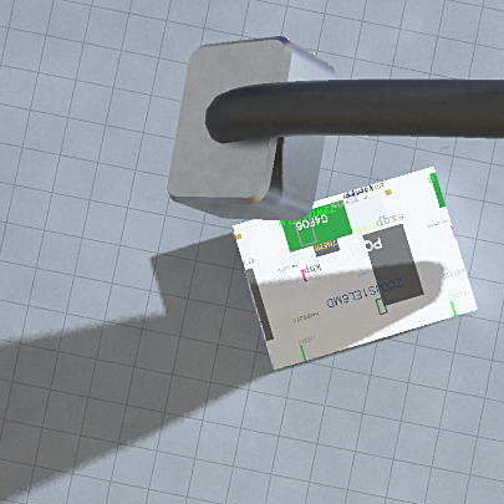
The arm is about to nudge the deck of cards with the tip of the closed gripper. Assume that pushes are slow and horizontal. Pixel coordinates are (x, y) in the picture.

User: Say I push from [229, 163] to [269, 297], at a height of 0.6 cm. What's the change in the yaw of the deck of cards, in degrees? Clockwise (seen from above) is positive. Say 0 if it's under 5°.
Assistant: -36
